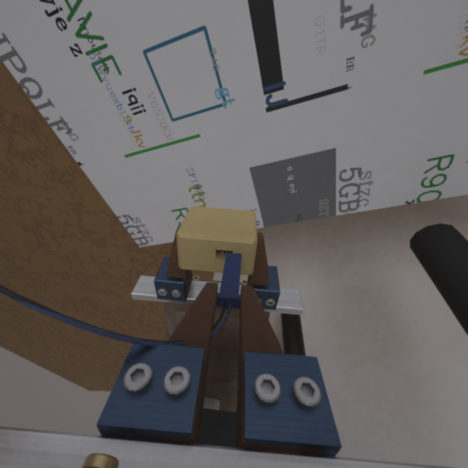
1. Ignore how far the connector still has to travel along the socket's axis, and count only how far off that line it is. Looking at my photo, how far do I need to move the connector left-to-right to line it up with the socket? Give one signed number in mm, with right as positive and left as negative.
-4.6 mm
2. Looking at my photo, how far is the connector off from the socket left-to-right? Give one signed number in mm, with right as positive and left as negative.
+4.6 mm
